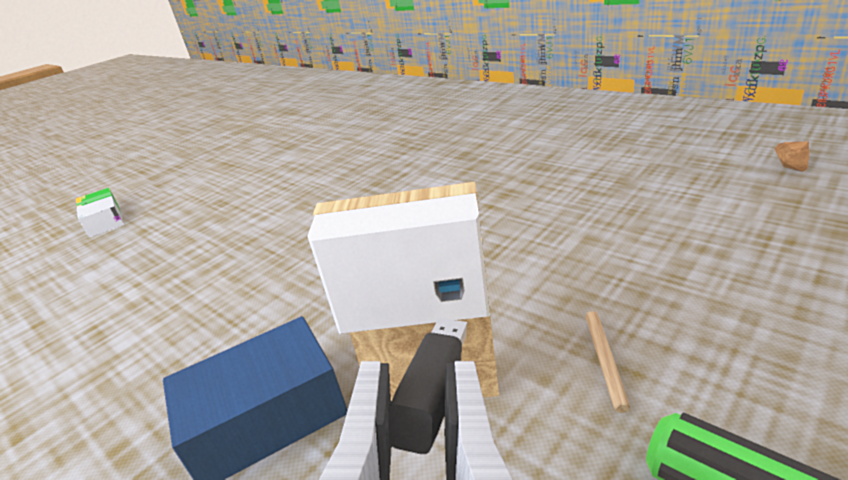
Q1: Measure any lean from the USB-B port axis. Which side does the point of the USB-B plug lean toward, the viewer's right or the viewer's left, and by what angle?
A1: The viewer's right, 14°

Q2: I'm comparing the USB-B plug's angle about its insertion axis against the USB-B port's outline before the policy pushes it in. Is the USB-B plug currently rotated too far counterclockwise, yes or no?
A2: No.

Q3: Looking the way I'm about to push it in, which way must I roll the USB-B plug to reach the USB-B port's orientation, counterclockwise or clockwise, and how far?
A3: Counterclockwise, 9°.

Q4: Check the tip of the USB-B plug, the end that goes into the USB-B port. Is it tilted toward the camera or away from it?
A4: Away from it
